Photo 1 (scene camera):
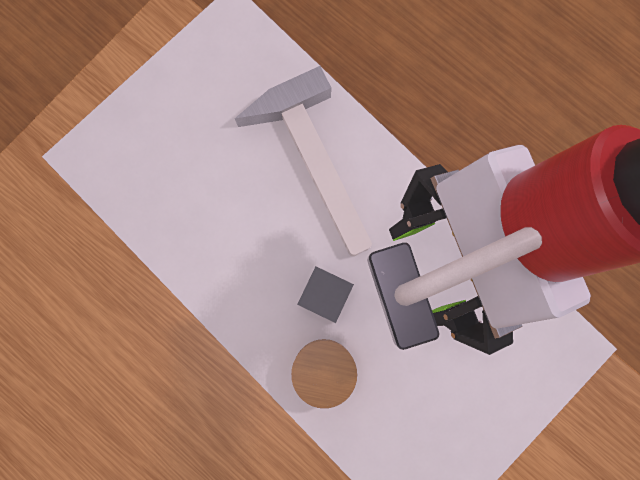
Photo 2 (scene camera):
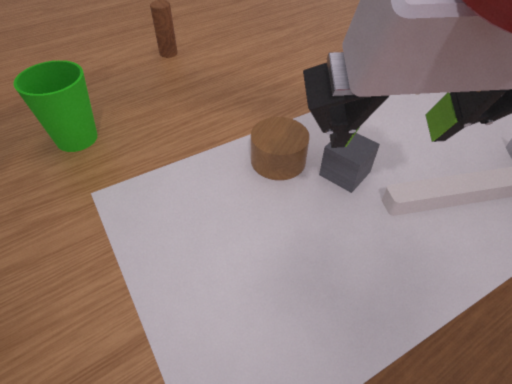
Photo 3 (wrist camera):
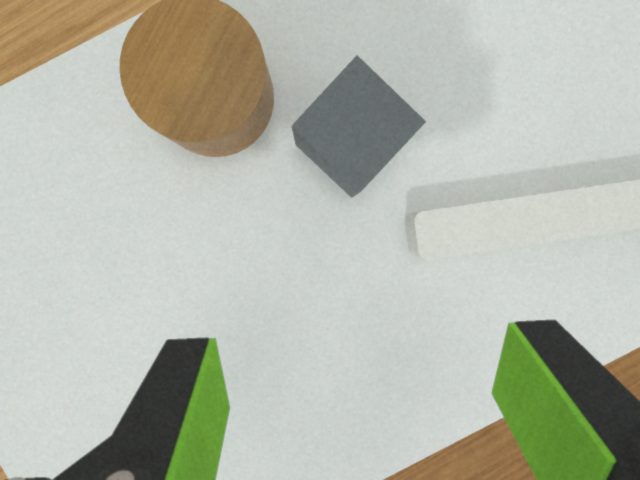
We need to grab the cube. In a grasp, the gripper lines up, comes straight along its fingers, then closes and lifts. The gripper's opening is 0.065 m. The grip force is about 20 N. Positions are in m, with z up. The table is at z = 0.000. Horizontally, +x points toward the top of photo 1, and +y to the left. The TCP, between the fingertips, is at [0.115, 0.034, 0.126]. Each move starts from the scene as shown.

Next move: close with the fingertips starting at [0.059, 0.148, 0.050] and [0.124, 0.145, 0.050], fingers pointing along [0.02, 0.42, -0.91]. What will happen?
The fingers miss it, and close on air.

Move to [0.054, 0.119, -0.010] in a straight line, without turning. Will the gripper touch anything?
Yes

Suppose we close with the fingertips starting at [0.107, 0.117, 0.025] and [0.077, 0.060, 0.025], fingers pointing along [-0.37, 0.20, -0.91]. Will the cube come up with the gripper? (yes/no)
no

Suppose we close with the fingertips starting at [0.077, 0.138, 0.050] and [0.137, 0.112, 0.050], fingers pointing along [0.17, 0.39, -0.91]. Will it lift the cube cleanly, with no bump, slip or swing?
No.

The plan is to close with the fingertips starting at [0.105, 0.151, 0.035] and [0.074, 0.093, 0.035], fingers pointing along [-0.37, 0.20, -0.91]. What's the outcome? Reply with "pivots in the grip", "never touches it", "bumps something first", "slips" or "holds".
holds

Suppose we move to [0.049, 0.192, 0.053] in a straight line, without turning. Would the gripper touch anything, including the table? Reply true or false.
false

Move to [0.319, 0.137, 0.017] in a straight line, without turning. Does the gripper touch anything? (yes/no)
yes

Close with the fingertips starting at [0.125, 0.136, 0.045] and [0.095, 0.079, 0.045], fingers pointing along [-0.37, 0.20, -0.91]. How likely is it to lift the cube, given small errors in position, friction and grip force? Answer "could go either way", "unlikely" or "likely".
could go either way

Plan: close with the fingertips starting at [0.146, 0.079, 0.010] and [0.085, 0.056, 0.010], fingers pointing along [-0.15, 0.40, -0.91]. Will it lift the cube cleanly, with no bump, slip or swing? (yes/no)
no
